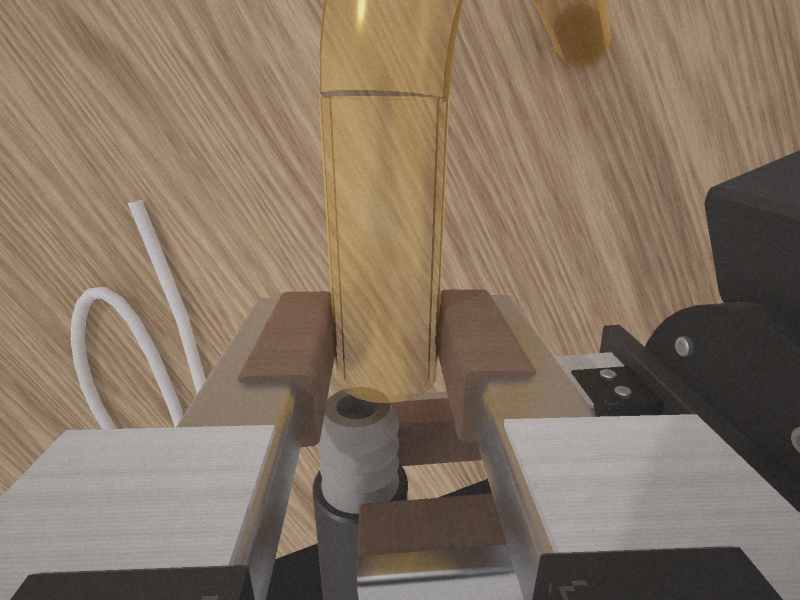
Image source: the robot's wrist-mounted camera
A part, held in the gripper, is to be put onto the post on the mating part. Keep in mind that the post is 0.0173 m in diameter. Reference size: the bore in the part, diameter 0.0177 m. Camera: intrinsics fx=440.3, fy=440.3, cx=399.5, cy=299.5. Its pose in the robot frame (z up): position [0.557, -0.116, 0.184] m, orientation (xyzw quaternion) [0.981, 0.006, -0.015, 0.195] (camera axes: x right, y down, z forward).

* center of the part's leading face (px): (386, 373)
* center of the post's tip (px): (357, 405)
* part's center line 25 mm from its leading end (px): (385, 259)
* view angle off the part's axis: 57°
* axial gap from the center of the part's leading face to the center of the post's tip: 5.6 mm
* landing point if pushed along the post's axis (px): (386, 395)
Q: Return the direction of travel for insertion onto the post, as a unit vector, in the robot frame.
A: [0.00, -1.00, -0.01]
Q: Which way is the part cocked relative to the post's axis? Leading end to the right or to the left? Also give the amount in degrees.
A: 0°
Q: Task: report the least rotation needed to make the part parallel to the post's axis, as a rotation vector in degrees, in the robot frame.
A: [0, 0, 0]
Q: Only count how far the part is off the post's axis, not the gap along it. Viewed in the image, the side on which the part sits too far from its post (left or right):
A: Right
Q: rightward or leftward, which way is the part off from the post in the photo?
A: rightward
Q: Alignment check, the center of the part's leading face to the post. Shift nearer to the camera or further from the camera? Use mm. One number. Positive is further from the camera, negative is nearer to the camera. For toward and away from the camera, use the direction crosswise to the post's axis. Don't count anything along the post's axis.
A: -3.0
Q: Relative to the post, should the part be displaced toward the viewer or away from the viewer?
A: Toward the viewer
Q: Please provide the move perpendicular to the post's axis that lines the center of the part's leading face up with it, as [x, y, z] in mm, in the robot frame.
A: [-5.9, -0.1, 3.7]
